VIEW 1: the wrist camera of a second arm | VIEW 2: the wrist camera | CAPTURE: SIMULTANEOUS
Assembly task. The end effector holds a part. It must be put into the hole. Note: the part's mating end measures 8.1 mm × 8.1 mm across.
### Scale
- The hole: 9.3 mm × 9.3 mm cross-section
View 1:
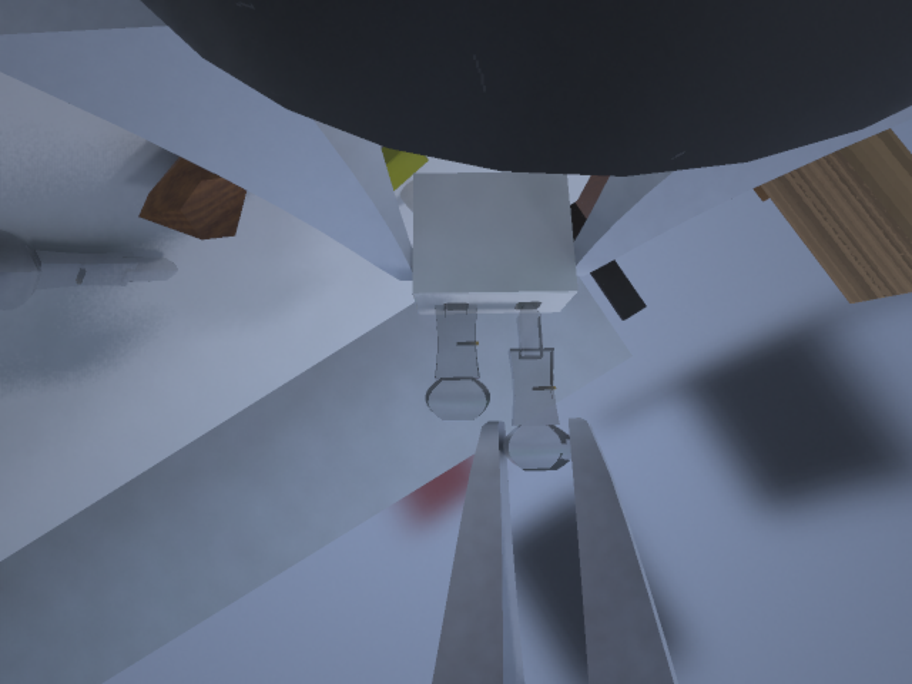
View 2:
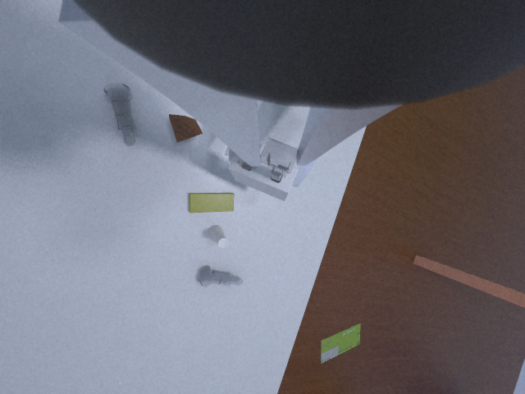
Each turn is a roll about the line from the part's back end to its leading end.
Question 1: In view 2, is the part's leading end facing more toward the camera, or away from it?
away
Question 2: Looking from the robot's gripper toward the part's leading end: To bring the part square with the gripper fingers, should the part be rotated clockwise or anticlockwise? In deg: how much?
anticlockwise, 24°
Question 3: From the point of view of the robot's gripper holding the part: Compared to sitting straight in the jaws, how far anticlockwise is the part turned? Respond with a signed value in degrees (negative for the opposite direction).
-24
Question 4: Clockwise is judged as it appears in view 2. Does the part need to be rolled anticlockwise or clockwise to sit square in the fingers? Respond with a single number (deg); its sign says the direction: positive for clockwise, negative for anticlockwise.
-24
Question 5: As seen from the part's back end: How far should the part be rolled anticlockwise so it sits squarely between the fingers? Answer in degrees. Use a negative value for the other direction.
24
